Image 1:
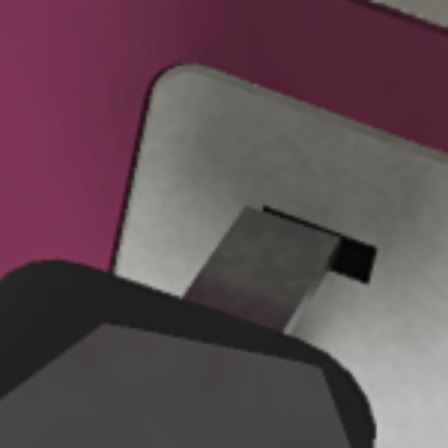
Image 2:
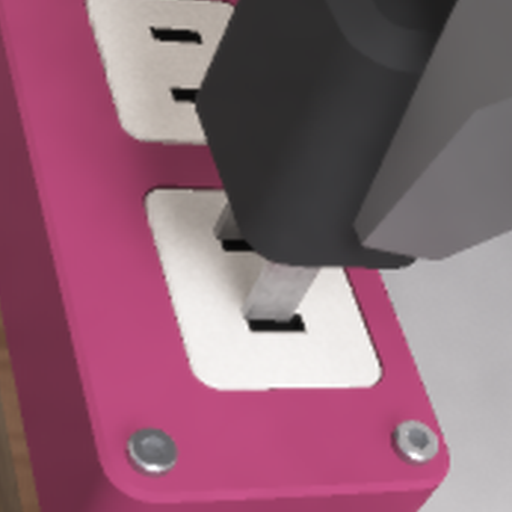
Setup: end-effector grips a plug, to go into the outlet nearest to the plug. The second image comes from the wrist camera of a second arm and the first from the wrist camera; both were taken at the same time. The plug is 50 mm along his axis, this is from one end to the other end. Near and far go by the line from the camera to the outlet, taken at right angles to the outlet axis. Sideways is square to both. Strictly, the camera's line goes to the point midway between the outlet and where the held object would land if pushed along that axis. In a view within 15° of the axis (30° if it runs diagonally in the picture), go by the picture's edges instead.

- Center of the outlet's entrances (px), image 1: (296, 327)
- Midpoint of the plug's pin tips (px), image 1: (274, 311)
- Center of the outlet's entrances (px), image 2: (262, 282)
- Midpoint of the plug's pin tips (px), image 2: (249, 276)
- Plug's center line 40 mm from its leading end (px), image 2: (382, 32)
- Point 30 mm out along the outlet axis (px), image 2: (354, 107)
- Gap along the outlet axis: 0 mm
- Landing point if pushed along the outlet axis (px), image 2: (249, 277)
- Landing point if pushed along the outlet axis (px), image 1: (275, 309)

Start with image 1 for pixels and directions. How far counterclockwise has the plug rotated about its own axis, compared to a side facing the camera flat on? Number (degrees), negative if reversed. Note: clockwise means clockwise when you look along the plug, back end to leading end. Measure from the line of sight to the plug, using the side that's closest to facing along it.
16

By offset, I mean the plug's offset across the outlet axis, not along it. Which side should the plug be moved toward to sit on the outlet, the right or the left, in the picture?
right

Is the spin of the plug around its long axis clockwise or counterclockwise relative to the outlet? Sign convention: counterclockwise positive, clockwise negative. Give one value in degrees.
1

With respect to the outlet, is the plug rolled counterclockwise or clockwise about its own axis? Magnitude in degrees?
Counterclockwise, 1 degree

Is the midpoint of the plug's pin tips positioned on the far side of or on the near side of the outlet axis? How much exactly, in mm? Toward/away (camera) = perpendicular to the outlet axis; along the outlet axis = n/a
0 mm
